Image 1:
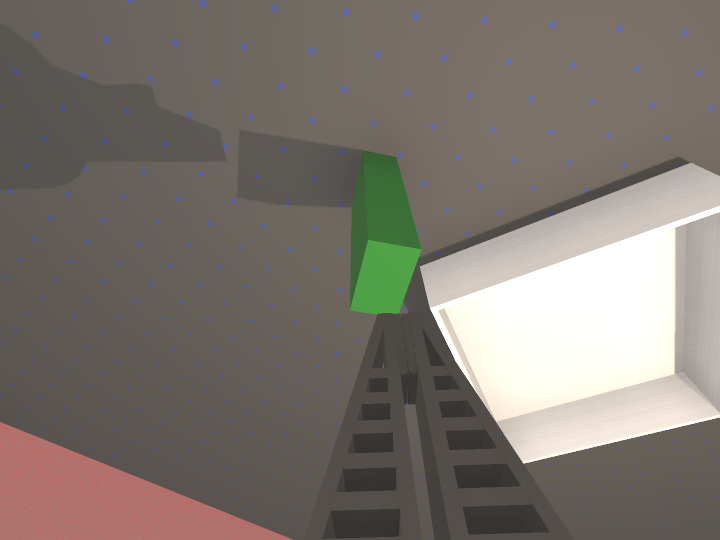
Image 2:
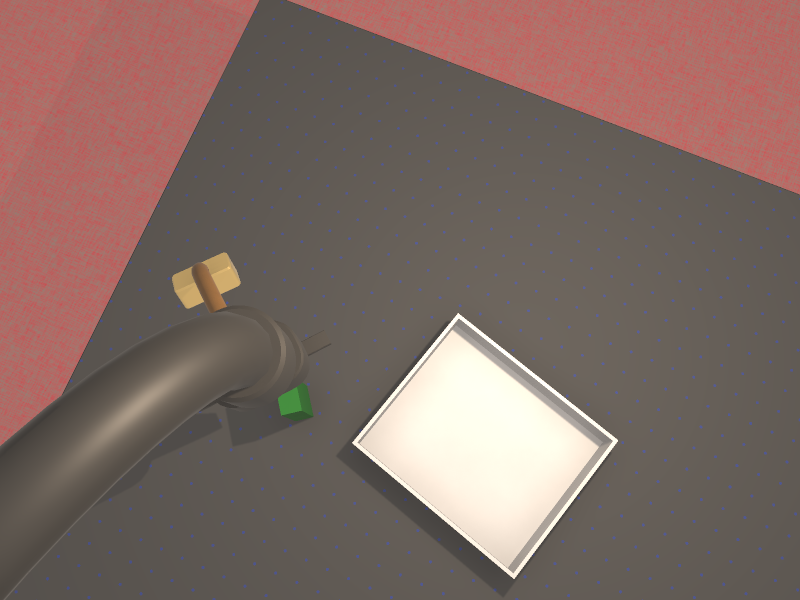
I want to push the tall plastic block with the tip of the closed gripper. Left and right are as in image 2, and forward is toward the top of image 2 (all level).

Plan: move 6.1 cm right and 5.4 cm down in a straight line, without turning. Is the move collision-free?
Yes.
